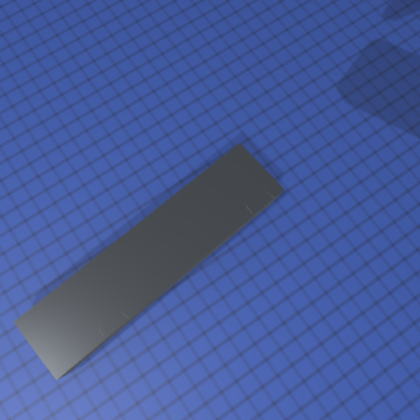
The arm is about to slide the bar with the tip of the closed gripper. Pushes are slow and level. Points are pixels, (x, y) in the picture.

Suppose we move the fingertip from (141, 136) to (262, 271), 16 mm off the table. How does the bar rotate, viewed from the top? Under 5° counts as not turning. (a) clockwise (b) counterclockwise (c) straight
a
